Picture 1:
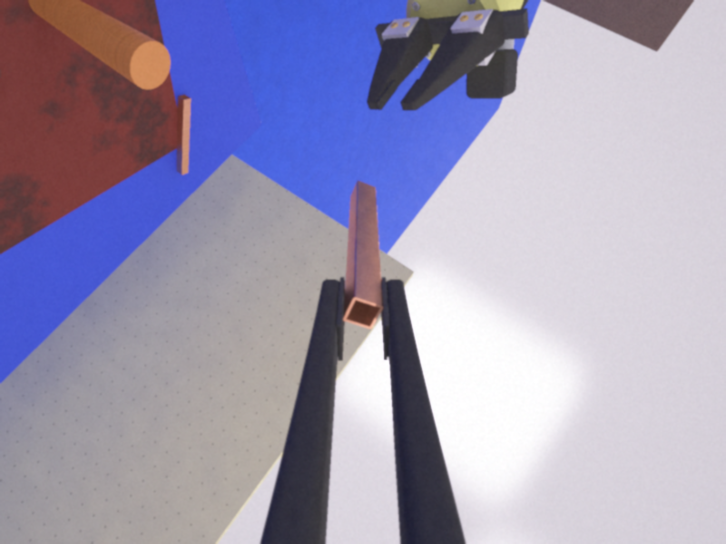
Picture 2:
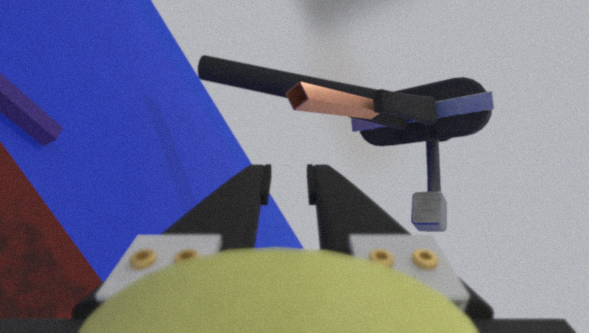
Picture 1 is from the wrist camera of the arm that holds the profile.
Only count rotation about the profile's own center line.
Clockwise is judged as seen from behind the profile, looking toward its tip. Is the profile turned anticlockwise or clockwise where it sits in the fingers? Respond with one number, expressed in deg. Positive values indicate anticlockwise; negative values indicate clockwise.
-22

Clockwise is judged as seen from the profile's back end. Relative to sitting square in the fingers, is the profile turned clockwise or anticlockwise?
Clockwise

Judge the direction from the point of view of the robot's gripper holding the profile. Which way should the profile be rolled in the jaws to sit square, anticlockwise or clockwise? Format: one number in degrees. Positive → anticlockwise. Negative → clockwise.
+22

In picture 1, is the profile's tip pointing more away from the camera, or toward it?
Away

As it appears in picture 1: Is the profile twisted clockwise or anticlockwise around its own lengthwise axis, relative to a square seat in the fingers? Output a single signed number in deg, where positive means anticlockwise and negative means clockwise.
-22
